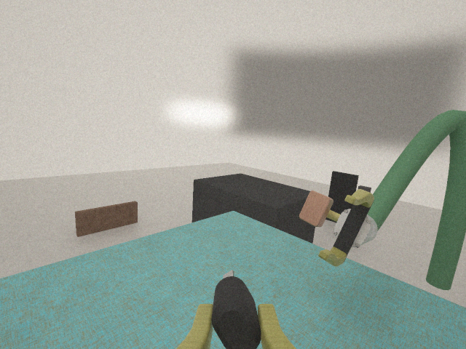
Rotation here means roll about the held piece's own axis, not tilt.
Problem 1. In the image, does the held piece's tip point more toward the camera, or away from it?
Away
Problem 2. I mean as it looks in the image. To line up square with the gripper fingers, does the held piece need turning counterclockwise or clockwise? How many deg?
Clockwise, 30 deg
